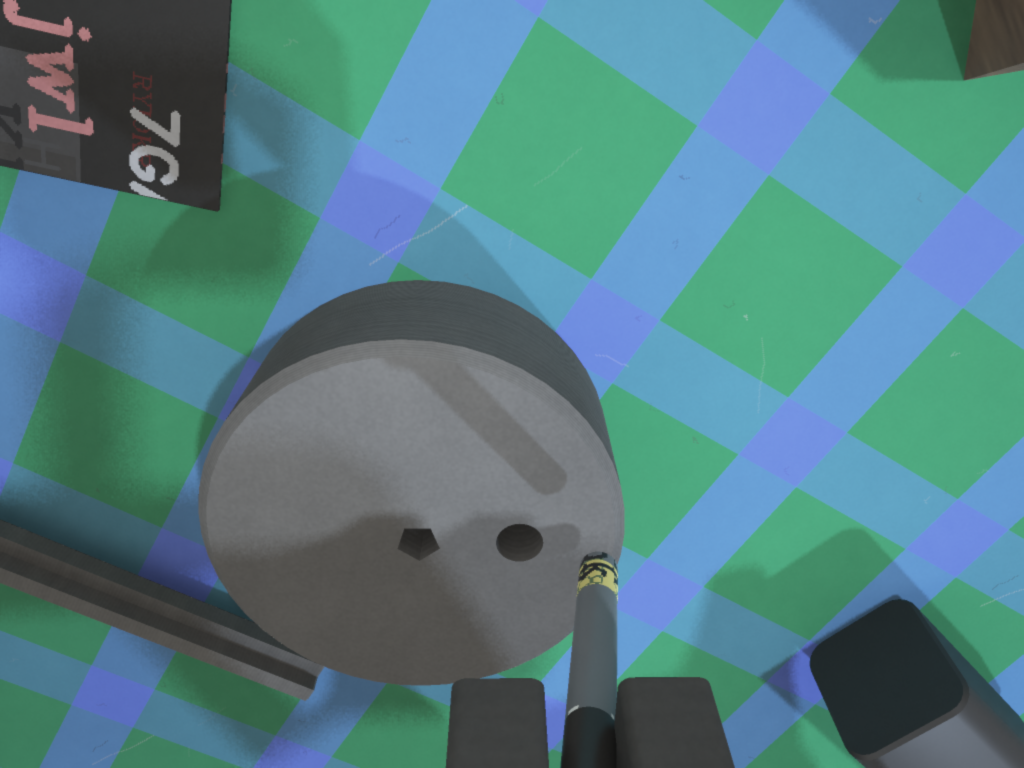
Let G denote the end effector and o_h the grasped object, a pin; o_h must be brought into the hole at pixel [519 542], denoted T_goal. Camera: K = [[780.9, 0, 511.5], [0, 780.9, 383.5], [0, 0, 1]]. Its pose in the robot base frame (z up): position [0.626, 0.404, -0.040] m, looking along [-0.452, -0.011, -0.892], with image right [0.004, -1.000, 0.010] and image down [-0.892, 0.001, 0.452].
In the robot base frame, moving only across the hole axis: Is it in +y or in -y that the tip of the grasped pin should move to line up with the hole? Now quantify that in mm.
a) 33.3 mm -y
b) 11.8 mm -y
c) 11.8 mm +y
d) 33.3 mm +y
c

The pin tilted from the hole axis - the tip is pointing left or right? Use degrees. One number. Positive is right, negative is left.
7

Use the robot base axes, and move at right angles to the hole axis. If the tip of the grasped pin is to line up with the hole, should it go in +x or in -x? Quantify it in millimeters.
-x, 4.1 mm

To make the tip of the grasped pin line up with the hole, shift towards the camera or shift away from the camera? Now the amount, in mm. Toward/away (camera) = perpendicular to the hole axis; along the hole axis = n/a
Away, 2.8 mm

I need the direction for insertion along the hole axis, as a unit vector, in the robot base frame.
[0.00, 0.00, -1.00]

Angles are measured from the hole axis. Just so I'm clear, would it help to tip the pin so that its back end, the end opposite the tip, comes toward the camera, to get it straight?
No

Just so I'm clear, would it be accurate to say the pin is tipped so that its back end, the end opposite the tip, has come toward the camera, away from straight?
Yes

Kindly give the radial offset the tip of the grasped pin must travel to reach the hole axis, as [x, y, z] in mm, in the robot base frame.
[-4.1, 11.8, 0.0]

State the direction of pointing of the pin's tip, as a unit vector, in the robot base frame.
[-0.16, -0.14, -0.98]

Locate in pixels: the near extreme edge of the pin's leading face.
x=597, y=552

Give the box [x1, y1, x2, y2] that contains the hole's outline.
[496, 523, 543, 561]

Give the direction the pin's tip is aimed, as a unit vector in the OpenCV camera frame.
[0.13, -0.30, 0.94]

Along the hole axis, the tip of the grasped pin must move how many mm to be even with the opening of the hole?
10.9 mm

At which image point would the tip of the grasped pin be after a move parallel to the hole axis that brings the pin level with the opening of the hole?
x=591, y=522

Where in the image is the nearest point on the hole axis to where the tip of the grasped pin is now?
x=521, y=587
